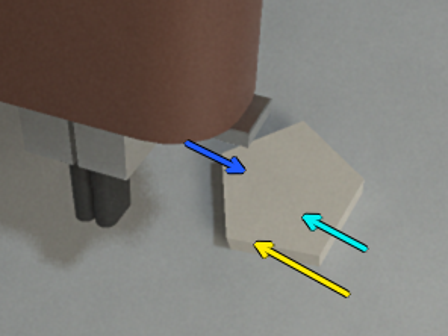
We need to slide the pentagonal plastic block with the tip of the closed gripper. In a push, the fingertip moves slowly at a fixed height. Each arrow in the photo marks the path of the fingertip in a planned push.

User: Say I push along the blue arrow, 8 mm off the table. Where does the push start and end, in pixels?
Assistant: From (187, 143) to (241, 170)

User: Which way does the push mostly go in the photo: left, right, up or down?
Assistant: right

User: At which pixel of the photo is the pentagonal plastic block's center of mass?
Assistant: (288, 194)

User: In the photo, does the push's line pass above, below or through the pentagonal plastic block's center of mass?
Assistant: Through it

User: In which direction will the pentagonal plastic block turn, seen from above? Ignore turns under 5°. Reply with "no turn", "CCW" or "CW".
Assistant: no turn
